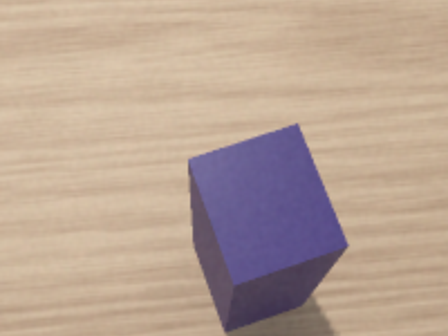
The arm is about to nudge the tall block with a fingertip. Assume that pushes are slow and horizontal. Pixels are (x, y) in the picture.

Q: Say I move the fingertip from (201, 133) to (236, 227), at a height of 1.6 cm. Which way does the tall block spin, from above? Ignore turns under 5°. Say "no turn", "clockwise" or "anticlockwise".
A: no turn
